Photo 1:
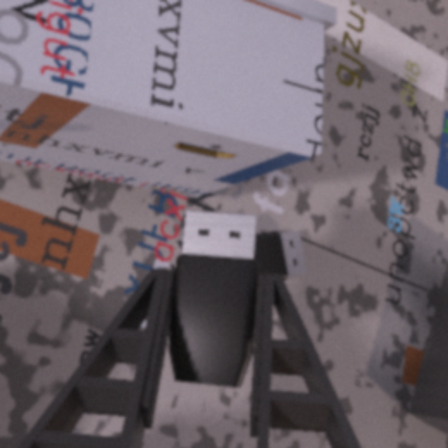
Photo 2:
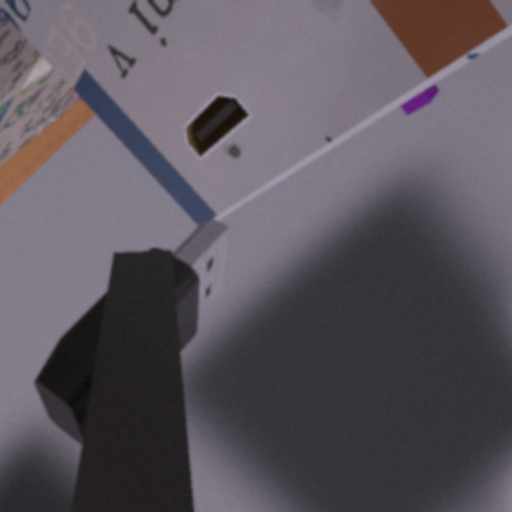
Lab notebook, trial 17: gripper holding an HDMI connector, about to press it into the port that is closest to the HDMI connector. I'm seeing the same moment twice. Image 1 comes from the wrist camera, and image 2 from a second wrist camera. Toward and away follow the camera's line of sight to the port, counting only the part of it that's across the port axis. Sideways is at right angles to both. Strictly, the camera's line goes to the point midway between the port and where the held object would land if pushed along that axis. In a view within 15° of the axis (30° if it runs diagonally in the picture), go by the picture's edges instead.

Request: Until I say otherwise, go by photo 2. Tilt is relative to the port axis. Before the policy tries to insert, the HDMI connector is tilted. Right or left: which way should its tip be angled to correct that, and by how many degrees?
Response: Left, 3 degrees

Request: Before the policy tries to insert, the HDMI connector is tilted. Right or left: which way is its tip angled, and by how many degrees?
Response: Right, 3 degrees

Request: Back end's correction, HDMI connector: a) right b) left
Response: a

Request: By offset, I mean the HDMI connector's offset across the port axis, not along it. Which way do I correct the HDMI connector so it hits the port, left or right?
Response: left

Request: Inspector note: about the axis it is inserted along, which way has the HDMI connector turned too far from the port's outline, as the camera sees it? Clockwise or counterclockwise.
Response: counterclockwise

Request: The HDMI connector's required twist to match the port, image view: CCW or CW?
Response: CW
